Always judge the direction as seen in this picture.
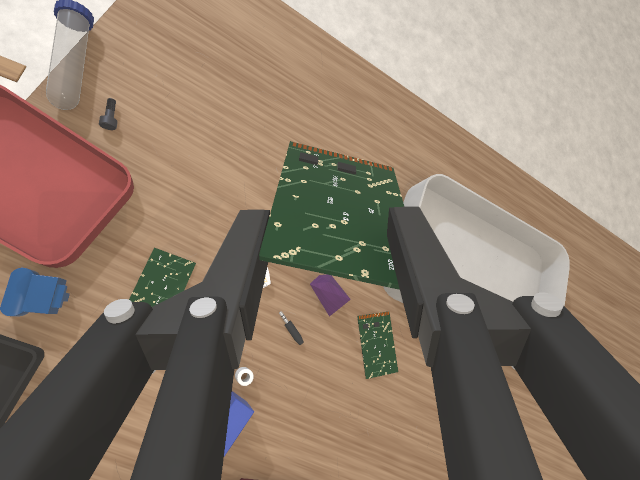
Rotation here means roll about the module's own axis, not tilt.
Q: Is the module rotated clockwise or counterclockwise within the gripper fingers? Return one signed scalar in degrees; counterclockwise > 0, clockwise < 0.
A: -16
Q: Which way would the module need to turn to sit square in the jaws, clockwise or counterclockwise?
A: counterclockwise
